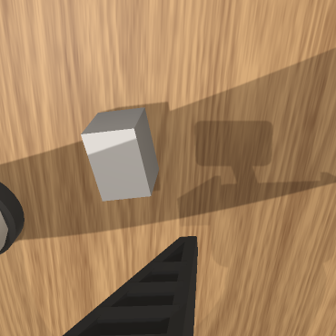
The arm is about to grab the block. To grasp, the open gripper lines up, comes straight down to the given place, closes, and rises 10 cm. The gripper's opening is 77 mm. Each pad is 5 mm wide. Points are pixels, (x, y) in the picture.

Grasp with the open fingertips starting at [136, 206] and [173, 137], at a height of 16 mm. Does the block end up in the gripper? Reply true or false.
false
